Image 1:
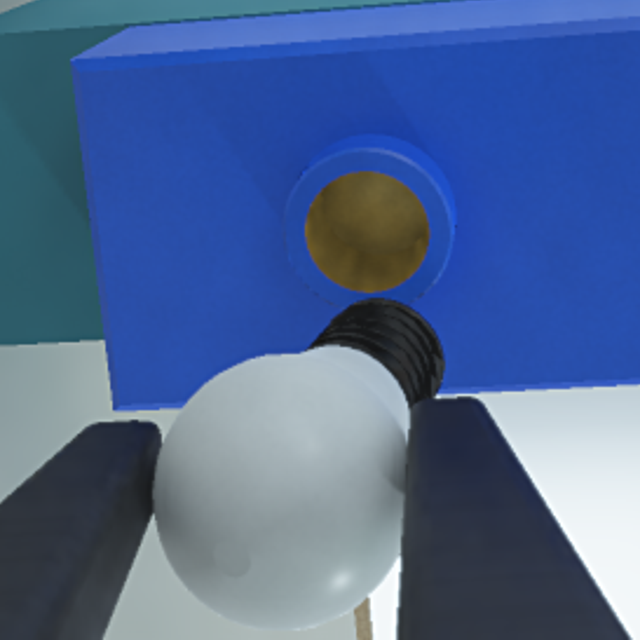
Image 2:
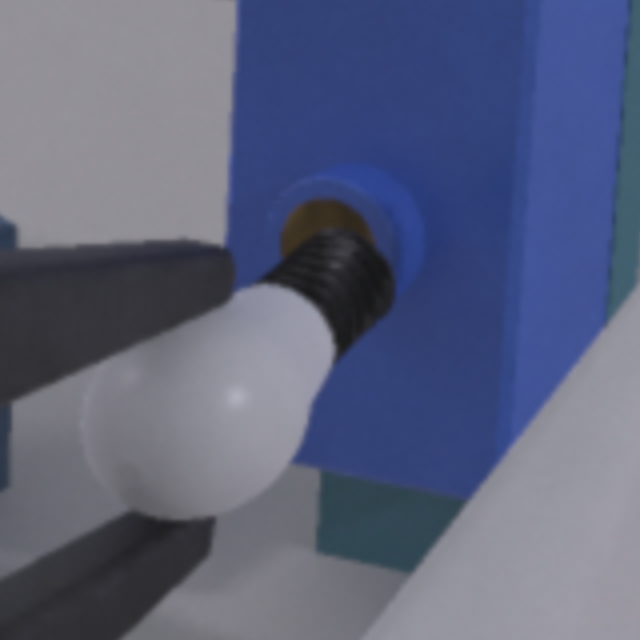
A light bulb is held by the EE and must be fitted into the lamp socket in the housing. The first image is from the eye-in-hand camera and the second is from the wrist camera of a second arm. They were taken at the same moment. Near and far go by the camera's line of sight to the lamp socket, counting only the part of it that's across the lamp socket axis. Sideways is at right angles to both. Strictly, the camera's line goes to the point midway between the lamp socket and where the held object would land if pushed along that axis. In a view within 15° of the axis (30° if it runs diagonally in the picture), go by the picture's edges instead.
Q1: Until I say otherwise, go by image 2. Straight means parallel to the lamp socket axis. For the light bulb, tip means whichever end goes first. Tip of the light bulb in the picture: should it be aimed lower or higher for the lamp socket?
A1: lower
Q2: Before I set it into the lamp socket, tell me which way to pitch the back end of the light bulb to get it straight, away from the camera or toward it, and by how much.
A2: Toward the camera by 7°
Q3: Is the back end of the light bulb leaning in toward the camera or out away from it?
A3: away
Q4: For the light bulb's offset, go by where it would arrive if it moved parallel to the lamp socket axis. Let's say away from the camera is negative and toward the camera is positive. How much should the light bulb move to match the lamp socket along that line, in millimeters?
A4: -10 mm
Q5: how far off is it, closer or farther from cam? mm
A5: closer, 10 mm
